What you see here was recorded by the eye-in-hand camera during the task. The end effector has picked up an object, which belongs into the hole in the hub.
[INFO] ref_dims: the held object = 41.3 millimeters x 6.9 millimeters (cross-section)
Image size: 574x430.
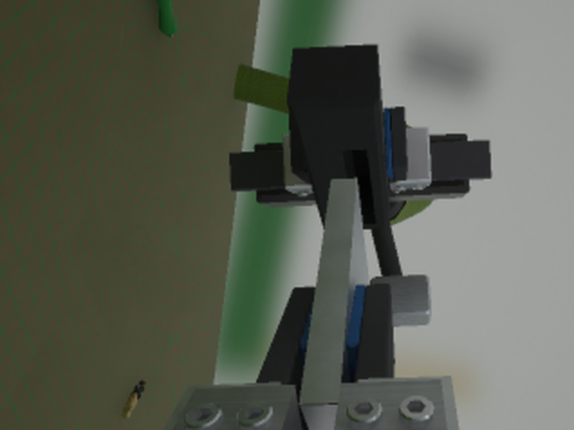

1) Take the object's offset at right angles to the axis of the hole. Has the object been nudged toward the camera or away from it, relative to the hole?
Toward it
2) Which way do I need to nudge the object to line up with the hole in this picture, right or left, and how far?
Right, 2.6 mm
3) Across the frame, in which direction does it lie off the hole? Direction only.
left
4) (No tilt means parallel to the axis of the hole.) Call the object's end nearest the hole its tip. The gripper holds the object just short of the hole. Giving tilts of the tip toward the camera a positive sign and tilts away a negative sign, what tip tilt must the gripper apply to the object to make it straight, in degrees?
+14°
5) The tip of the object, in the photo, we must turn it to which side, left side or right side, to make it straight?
left
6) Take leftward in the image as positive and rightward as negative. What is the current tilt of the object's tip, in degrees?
-2°
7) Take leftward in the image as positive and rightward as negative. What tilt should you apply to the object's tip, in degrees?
2°
